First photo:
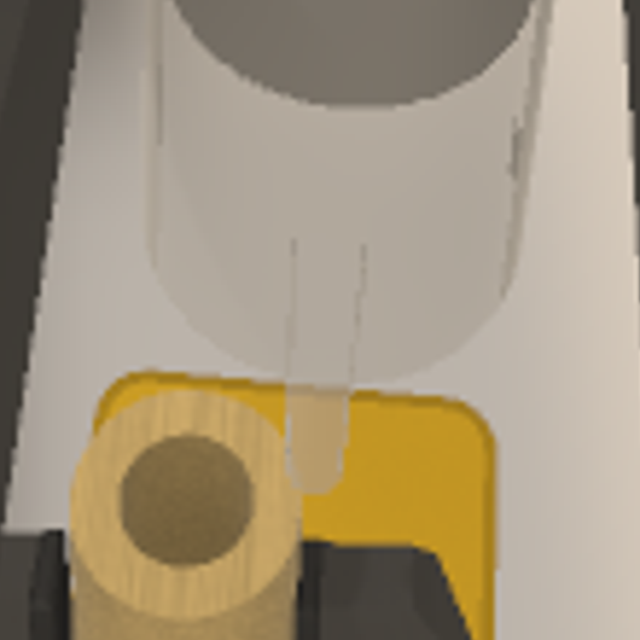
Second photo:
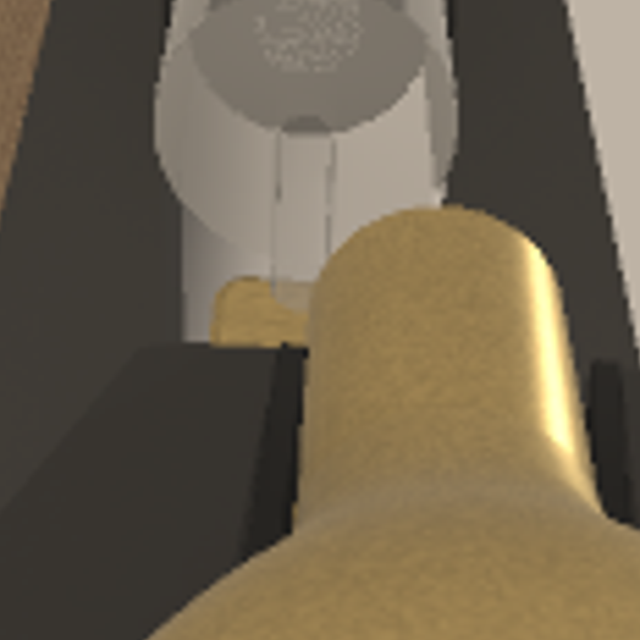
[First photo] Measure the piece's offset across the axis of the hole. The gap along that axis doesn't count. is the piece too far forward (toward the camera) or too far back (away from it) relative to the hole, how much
too far forward, 1 mm

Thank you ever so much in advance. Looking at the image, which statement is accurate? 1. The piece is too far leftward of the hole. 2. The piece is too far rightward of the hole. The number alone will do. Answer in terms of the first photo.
2

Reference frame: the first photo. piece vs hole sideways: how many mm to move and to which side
7 mm, left
